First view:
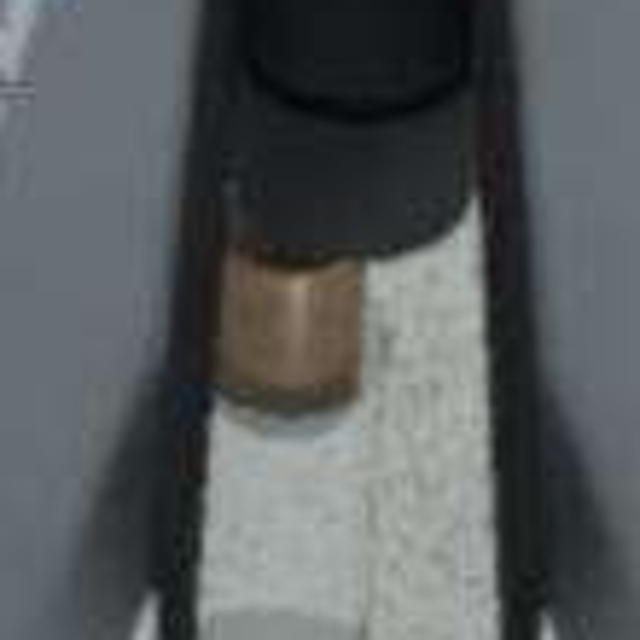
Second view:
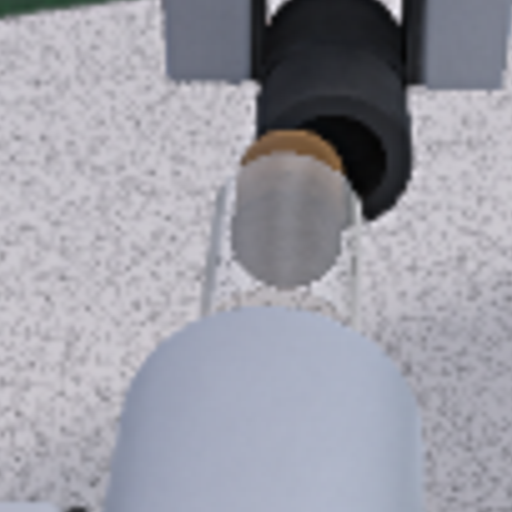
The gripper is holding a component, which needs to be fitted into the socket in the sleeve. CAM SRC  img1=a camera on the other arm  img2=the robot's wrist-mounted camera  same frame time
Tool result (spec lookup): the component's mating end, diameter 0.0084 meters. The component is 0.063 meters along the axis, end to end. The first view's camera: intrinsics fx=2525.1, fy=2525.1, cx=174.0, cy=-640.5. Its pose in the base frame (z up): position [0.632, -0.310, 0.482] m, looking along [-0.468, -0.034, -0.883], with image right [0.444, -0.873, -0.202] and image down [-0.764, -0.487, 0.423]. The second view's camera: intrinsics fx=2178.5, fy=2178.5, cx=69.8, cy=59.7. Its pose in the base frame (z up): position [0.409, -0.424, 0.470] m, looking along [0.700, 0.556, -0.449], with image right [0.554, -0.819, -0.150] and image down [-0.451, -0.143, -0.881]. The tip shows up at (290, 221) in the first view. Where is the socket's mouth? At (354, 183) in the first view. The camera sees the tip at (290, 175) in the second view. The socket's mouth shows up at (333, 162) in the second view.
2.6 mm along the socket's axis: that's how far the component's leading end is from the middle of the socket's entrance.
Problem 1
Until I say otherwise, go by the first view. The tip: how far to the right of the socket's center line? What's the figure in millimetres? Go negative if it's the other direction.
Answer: -3.4
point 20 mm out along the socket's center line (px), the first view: (349, 471)
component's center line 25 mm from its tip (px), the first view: (278, 575)
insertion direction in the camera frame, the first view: [-0.01, -0.93, -0.37]
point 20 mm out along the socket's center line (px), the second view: (334, 286)
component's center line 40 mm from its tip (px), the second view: (268, 456)
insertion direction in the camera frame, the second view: [0.10, -0.41, 0.91]
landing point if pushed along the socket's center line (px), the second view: (291, 160)
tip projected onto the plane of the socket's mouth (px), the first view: (290, 181)
